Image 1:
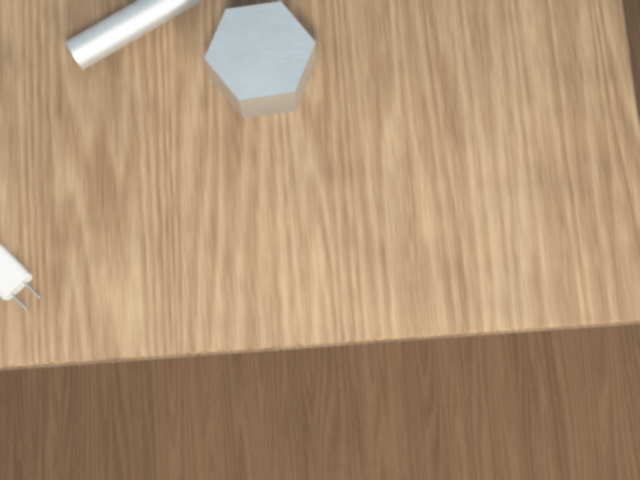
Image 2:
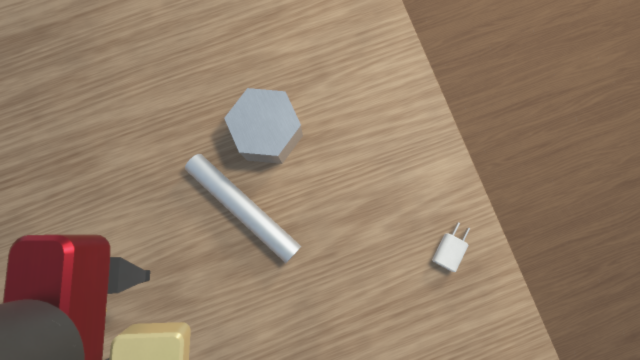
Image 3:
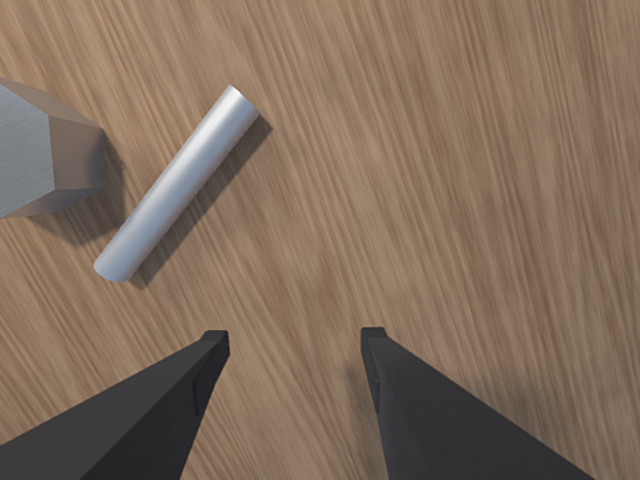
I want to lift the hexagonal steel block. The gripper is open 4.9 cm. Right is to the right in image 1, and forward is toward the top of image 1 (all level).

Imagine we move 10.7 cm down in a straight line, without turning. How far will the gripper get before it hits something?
All the way
